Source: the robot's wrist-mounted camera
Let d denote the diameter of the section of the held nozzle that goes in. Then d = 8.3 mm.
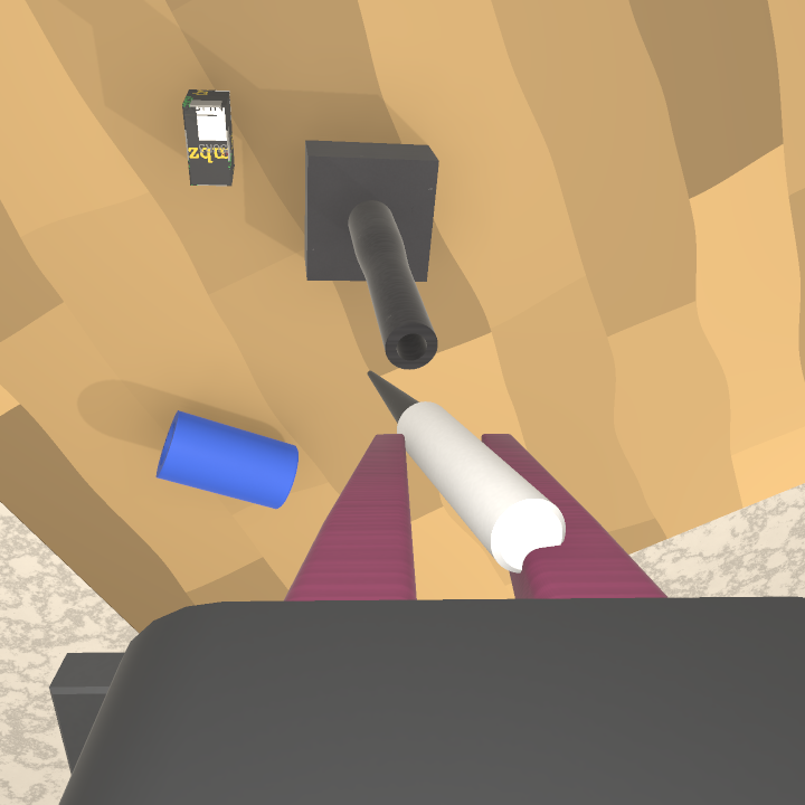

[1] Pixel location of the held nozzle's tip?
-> (370, 373)
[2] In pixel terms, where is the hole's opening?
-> (411, 347)
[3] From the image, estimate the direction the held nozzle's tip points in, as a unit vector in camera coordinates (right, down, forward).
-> [-0.26, -0.27, 0.93]
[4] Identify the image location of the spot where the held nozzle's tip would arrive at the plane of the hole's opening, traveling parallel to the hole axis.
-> (363, 340)
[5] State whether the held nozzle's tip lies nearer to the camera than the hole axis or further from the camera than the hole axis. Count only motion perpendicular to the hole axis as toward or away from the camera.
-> Nearer
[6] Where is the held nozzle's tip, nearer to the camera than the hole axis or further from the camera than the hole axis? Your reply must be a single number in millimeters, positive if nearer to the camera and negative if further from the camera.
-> 6.6
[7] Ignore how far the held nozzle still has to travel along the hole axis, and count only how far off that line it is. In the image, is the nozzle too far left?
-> Yes
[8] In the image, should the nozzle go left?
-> No
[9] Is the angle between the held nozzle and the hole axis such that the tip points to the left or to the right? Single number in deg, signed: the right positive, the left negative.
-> -10.7
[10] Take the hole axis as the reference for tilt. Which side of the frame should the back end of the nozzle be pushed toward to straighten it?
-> Left
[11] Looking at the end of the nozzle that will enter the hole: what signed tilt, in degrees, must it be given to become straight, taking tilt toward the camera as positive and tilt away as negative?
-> 15.1°
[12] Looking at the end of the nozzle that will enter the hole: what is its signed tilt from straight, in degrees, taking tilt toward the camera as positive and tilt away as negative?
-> -15.1°
